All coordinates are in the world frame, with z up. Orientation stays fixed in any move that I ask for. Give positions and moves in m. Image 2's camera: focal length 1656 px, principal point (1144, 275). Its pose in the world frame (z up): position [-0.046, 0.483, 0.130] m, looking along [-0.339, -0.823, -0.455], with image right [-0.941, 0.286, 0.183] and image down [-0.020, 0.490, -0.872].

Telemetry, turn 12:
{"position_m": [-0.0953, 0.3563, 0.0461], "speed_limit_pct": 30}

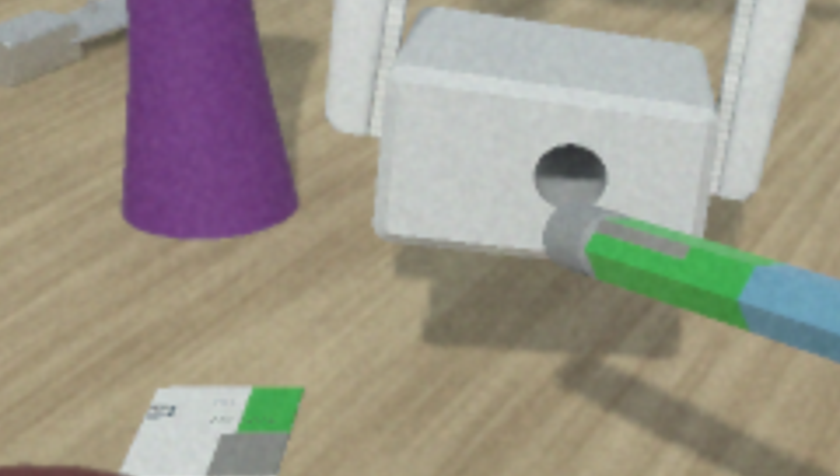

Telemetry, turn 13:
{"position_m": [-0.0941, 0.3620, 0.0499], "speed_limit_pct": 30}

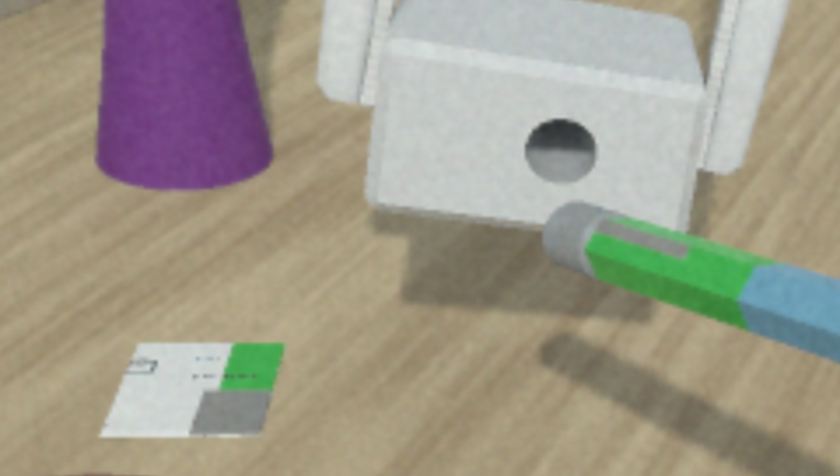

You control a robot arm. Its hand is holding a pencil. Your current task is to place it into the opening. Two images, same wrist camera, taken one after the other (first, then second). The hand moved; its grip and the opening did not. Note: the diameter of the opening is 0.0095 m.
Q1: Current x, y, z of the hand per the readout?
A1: [-0.0941, 0.3620, 0.0499]
